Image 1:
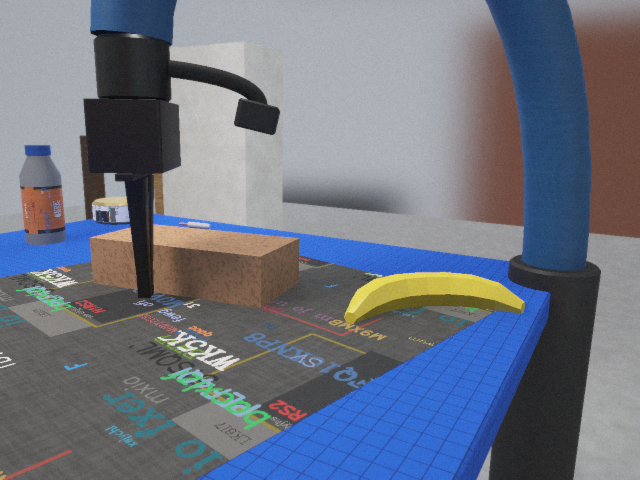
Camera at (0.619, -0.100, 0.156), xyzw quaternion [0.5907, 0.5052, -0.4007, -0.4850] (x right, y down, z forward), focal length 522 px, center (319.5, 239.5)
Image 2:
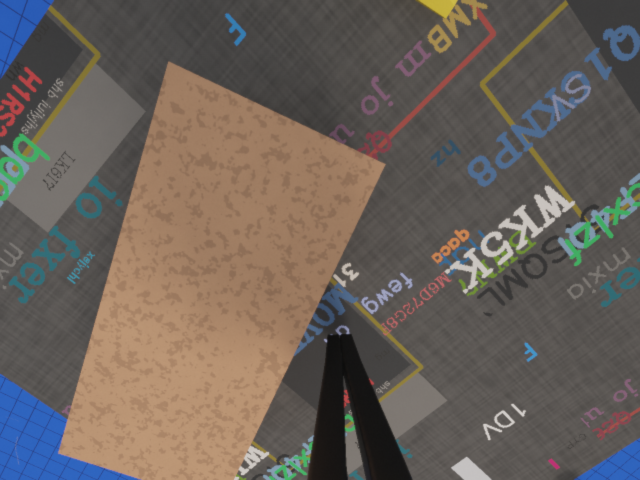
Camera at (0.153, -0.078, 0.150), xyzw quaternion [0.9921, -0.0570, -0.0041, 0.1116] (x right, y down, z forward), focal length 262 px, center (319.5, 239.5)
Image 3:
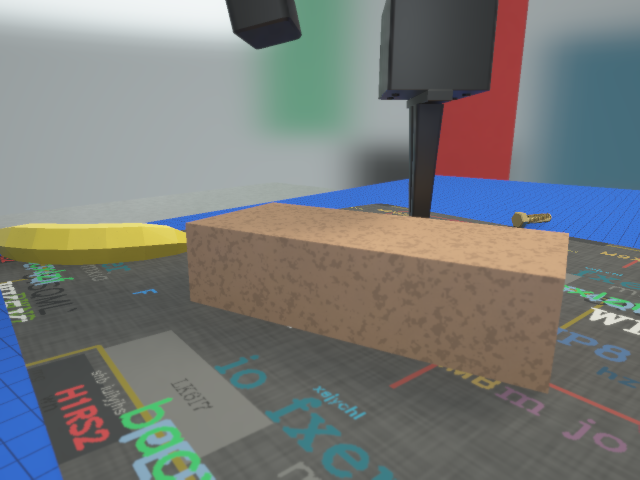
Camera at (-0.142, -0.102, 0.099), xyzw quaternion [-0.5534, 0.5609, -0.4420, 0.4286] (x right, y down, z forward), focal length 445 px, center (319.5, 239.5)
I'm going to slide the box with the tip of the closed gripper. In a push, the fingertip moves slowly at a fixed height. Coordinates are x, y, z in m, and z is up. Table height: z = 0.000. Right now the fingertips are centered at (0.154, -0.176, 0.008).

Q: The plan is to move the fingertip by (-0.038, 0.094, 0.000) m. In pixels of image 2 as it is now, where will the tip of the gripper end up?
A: (252, 194)

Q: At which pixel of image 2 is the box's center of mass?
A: (220, 303)

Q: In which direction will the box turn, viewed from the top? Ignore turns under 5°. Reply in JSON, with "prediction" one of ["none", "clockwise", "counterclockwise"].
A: {"prediction": "counterclockwise"}

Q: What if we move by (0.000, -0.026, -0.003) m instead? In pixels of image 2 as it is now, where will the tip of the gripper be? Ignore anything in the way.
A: (343, 374)

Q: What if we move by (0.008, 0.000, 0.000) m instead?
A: (353, 340)

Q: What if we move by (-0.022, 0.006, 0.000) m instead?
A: (303, 337)
